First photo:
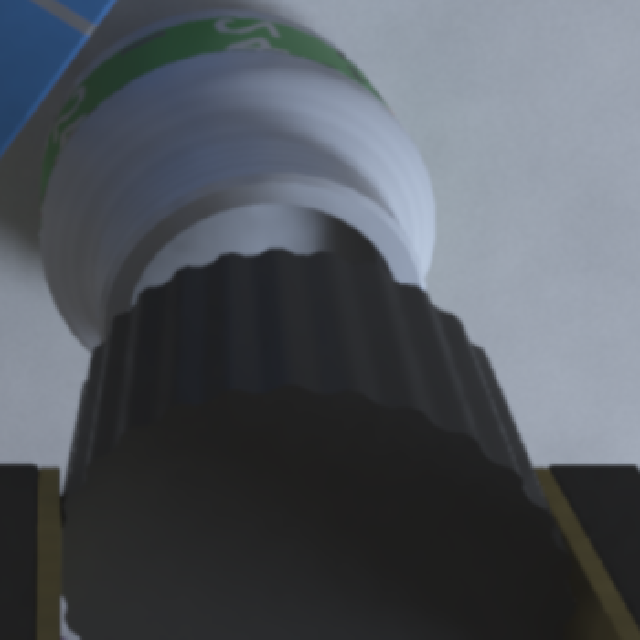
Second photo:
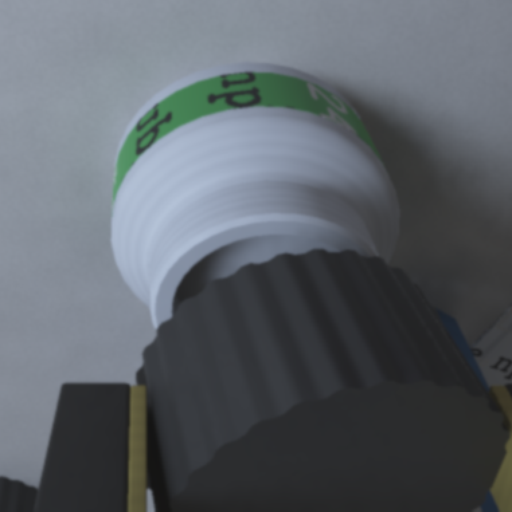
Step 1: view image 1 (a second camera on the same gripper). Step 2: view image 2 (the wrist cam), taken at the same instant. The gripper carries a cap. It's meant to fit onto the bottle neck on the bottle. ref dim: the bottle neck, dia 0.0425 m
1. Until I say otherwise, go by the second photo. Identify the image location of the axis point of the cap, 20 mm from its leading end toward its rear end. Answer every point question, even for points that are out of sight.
(337, 494)
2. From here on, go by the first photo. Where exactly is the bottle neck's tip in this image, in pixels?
(263, 321)
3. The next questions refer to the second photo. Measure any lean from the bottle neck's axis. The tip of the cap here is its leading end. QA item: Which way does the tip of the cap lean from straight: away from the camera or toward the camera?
The tip leans 3° toward the camera.
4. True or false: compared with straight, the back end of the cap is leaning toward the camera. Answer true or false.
false
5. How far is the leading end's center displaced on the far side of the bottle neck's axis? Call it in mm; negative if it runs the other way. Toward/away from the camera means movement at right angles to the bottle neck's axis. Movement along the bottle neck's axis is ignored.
-4
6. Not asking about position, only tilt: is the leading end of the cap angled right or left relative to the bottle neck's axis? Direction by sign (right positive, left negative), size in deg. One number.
-9
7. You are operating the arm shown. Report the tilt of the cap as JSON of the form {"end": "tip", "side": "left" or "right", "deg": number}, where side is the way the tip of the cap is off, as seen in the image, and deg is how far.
{"end": "tip", "side": "left", "deg": 9}
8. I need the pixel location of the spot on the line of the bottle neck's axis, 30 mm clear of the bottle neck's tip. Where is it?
(304, 483)
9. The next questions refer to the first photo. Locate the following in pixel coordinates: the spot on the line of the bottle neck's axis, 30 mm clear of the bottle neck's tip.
(328, 525)
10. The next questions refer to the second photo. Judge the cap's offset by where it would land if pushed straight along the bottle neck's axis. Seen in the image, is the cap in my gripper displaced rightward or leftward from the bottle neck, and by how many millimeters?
Rightward, 1 mm
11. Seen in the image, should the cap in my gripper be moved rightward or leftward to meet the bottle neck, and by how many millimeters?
Leftward, 1 mm
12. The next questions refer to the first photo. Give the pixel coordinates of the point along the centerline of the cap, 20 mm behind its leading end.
(301, 586)
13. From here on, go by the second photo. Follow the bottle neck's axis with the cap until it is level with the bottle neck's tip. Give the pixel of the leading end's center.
(270, 292)
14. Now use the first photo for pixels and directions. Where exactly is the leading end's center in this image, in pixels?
(286, 427)
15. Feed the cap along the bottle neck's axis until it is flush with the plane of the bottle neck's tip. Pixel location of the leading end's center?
(261, 346)
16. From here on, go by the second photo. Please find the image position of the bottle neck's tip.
(269, 307)
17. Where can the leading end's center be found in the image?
(285, 361)
